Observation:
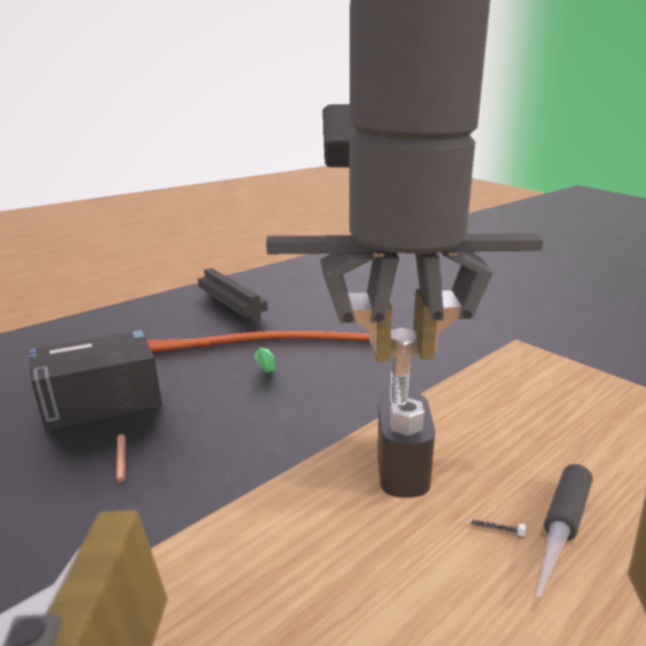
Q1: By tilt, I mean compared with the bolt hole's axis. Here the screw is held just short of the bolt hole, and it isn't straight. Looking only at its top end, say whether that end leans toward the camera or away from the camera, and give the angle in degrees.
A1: Toward the camera, 3°
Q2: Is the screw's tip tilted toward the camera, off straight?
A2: No.
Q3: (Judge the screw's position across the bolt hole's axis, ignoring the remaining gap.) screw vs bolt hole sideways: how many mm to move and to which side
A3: 5.0 mm, right
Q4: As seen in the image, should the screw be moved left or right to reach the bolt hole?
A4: Right
